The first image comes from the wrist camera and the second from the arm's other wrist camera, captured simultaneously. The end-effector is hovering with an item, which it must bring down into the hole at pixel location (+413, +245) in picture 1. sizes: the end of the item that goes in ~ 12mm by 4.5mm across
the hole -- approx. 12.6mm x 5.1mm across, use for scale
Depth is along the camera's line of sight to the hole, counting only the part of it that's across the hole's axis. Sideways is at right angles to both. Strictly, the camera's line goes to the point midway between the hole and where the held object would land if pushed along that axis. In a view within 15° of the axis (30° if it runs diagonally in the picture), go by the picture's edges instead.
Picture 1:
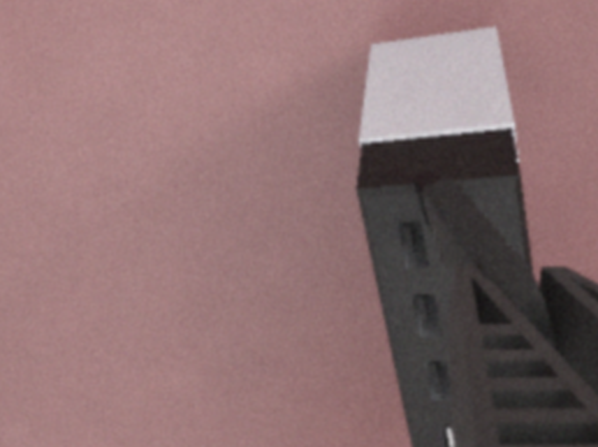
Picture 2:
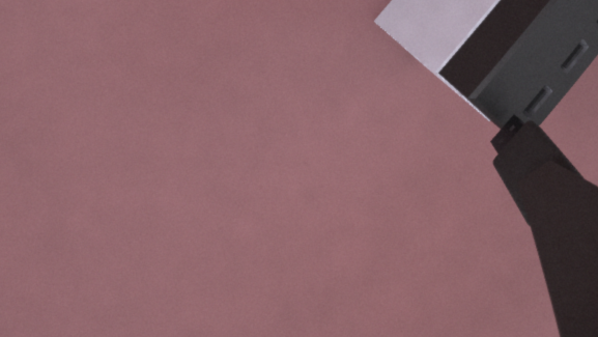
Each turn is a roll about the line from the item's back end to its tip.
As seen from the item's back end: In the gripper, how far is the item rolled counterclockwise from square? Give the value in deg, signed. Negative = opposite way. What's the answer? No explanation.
19
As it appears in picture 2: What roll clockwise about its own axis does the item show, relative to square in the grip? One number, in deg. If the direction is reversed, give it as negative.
-19
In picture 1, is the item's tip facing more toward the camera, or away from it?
away
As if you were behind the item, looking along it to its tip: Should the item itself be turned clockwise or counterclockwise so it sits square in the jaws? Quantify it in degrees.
19 degrees clockwise
